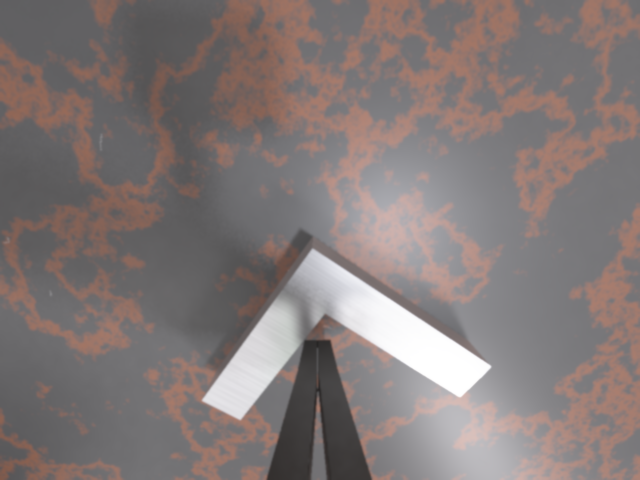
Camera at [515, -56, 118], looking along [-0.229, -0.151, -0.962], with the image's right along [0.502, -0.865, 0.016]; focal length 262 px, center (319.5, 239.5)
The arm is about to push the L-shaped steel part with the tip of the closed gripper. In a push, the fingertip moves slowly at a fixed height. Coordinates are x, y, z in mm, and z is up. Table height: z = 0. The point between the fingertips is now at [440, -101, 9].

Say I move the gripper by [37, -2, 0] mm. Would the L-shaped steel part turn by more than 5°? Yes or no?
No

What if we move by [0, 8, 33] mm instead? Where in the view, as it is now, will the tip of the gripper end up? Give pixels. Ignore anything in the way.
[298, 401]

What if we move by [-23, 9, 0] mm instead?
[279, 376]

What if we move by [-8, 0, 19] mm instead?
[309, 392]
